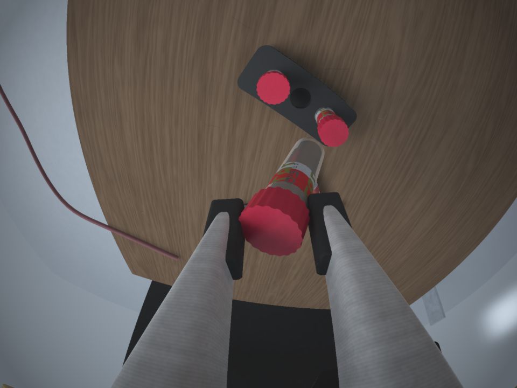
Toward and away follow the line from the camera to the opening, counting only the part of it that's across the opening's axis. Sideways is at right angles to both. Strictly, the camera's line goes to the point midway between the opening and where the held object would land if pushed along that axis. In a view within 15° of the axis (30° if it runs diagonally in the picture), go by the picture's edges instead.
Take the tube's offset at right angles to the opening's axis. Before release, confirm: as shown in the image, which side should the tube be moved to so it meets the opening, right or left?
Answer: Right

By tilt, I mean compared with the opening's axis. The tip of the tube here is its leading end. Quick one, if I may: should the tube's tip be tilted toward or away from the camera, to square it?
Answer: Toward

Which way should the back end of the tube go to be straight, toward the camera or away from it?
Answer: Away from the camera, by 9°.

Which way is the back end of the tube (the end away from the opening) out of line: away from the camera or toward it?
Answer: Toward it

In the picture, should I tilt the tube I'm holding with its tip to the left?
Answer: Yes

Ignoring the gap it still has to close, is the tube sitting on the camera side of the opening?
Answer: No

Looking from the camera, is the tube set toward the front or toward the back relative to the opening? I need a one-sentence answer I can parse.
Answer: It is set toward the back.
